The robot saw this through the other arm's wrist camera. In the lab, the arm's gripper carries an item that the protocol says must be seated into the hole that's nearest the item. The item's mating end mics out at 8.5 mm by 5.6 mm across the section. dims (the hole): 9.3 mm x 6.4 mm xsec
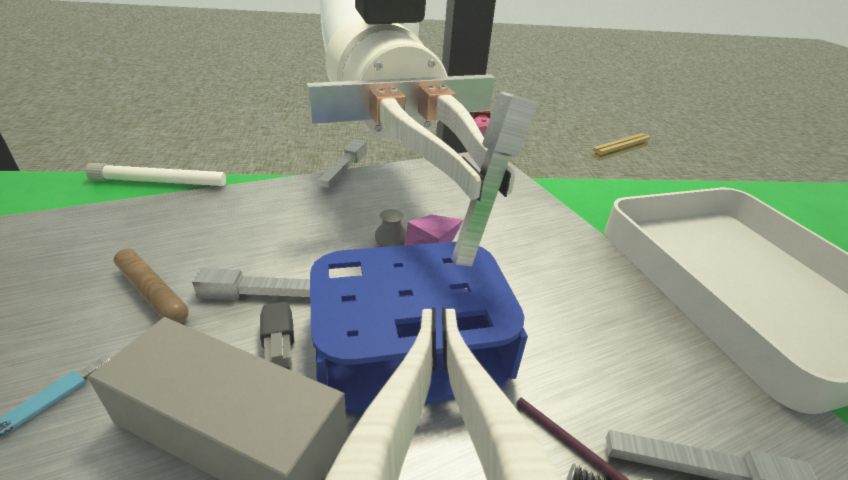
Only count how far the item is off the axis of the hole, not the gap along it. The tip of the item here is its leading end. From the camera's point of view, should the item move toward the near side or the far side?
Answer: Toward the near side.
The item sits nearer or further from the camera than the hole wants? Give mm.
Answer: Further, 3.0 mm.
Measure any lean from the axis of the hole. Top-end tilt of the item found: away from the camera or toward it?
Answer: The top end is tilted 16.6° away from the camera.
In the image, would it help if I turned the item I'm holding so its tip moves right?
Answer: Yes
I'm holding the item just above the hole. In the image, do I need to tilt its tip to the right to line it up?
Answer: Yes
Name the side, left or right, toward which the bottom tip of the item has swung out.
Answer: left
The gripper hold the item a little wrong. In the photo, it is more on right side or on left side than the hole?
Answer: Left side
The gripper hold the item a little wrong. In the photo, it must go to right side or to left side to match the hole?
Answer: Right side
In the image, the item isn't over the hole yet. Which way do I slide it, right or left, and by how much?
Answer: Right, 1.1 mm
